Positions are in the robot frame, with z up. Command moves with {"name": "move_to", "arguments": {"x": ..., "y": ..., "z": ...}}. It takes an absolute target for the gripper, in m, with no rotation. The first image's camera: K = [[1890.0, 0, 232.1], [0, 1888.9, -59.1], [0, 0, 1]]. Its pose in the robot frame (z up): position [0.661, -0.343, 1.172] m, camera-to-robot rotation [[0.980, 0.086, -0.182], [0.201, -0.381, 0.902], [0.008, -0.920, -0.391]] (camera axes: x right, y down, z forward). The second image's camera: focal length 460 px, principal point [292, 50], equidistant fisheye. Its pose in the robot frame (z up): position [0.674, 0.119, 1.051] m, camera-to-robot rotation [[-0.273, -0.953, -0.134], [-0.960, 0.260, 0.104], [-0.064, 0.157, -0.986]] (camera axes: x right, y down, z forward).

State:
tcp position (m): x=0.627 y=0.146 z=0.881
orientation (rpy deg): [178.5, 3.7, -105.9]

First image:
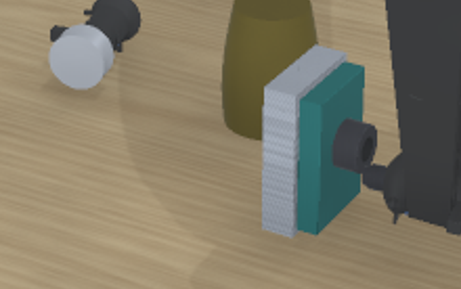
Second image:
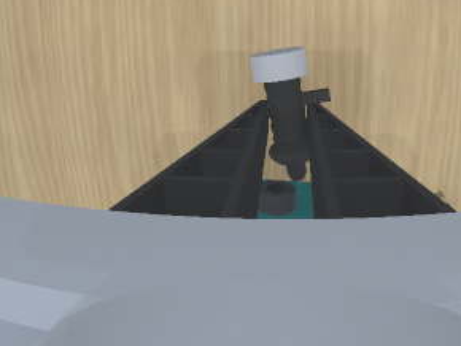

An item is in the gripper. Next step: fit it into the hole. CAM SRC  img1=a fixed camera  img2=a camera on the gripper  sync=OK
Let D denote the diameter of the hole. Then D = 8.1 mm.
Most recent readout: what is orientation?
[178.5, 3.7, -105.9]
